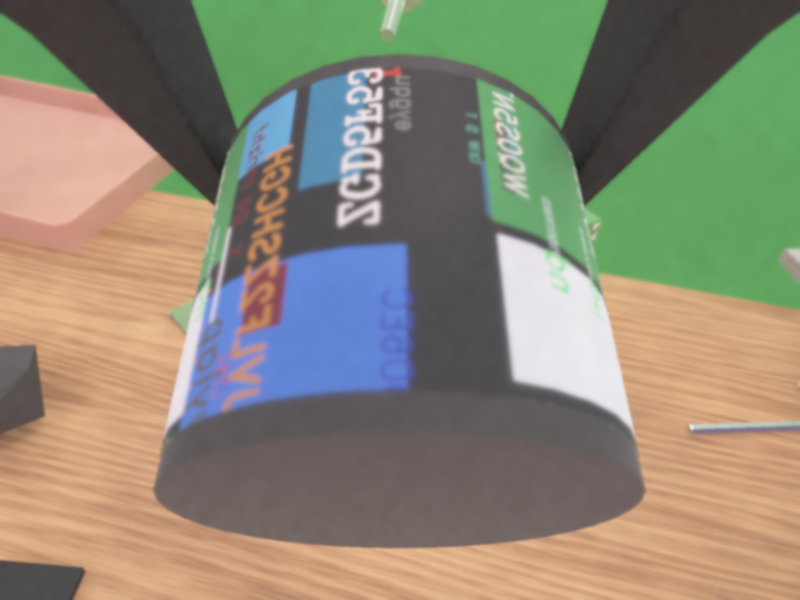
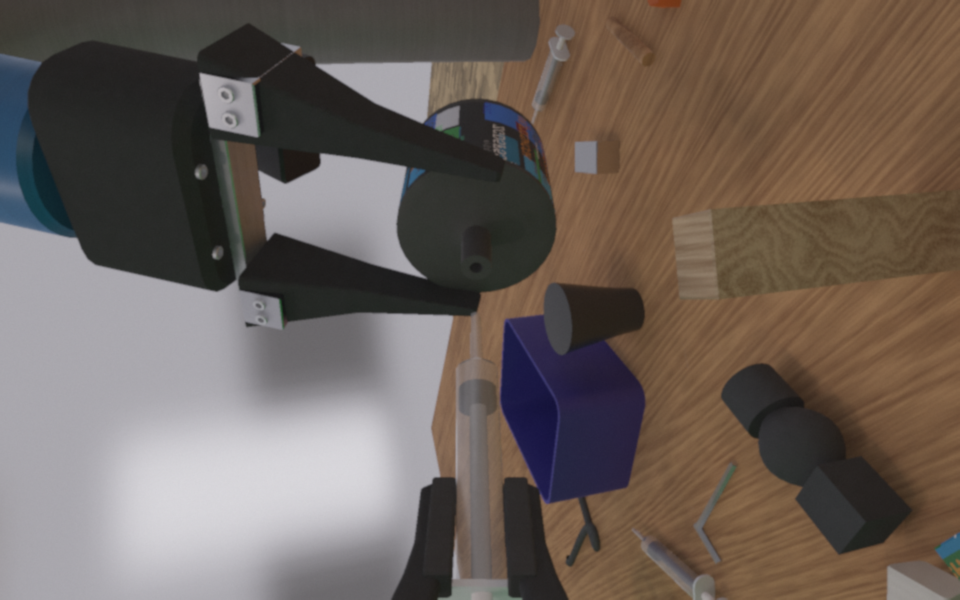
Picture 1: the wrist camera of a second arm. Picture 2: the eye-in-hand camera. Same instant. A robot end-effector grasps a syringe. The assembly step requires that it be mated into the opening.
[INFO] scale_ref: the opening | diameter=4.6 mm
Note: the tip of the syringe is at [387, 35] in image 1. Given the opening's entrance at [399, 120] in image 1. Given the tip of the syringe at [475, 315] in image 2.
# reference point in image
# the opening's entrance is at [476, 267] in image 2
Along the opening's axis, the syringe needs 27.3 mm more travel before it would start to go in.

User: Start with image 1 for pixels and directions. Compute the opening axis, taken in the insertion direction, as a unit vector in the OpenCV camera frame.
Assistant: [0.00, 0.85, -0.53]

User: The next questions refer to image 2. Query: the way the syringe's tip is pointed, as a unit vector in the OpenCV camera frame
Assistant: [-0.02, -0.77, 0.64]

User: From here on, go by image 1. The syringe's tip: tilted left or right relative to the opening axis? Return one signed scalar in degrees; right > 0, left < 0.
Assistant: -9

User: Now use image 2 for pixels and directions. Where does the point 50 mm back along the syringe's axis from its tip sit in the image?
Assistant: [479, 468]

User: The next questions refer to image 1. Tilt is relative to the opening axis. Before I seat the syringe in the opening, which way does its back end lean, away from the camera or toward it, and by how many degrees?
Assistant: Away from the camera, by 2 degrees.

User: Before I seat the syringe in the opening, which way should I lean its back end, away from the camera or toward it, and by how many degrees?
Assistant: Toward the camera, by 2 degrees.

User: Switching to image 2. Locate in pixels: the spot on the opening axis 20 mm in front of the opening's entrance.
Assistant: [475, 305]

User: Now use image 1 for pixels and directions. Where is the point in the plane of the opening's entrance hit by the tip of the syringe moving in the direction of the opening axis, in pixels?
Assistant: [385, 119]

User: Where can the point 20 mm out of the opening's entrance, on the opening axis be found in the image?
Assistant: [399, 57]

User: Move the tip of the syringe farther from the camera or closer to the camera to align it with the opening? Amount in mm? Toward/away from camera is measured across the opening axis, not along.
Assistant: farther, 0.3 mm

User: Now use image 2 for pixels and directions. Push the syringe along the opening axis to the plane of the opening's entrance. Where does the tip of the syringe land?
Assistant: [476, 261]

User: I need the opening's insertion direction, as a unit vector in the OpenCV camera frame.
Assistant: [0.00, -0.66, 0.75]

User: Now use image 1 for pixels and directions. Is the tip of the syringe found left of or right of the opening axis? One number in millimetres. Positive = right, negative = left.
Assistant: -2.7

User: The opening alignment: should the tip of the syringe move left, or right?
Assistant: right

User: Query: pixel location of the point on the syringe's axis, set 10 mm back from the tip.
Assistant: [394, 11]
